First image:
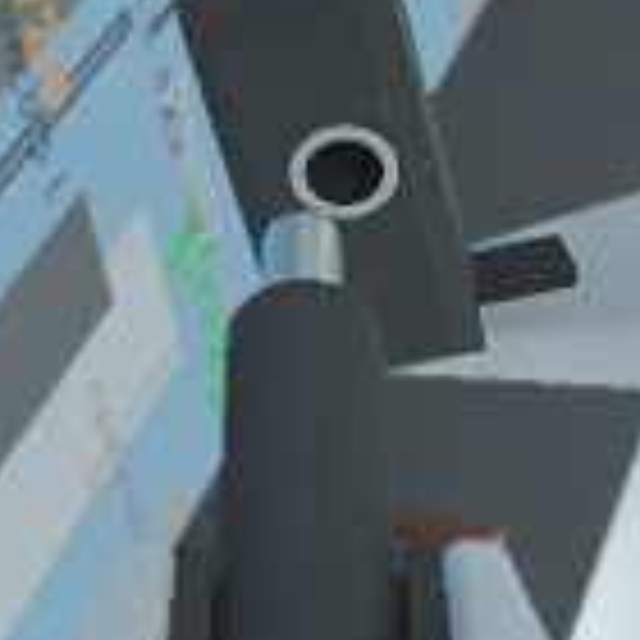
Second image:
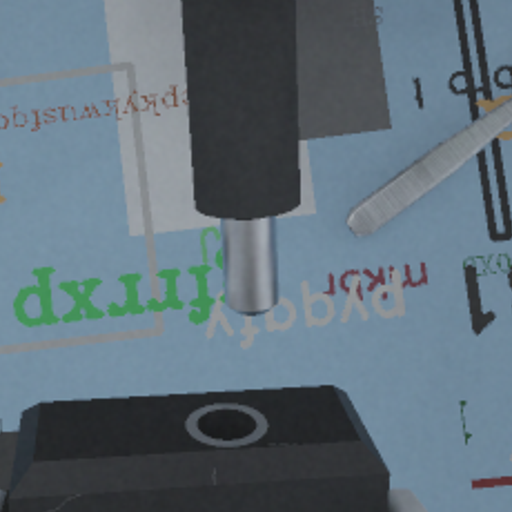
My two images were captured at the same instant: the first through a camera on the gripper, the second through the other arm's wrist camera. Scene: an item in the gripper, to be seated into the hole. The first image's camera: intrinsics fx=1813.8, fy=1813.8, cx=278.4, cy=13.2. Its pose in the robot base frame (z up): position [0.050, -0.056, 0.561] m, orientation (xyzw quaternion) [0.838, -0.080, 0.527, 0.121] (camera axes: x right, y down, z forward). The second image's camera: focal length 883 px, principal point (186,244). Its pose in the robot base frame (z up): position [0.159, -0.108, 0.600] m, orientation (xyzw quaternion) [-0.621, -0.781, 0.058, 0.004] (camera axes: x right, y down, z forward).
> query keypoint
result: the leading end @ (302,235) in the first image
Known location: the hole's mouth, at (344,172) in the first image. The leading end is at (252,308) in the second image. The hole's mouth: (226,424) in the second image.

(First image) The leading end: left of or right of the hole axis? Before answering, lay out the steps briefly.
Leading end at (302,235), hole at (344,172)
Gap along the axis ≈ 11.6 mm
Pushed straight in, it lands at (300,148)
Its miss has a component of 42.8 px left
Scale that way ≈ 13.04 px/mm
Offset = 42.8 / 13.04 = 3.3 mm
Answer: left

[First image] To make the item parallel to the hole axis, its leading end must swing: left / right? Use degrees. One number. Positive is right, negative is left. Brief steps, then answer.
Leading end at (302,235)
30 mm back along its center line: (307,564)
If it were straight, that would be at (308,543)
The difference has a component of 1.7 px left
At about 17.75 px/mm, that's 1.7 / 17.75 = 0.1 mm
Its tail end leans asin(0.1 / 30) = 0° that way
Answer: 0

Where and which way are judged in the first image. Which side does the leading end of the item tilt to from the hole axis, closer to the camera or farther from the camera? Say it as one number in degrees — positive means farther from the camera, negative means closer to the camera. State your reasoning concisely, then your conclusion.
If it were straight, the item would be seen about 35° from end-on
It's seen about 38° from end-on
Its tail end leans 38 - 35 = 3° farther from the camera, so its leading end points closer to the camera
Answer: -3
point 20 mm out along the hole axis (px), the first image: (353,334)
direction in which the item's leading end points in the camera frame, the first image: [0.00, -0.51, 0.86]
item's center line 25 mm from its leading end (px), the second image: (240,57)
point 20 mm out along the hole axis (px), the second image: (227,239)
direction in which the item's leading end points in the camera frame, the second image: [0.07, 0.94, 0.32]
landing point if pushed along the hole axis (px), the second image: (250,409)
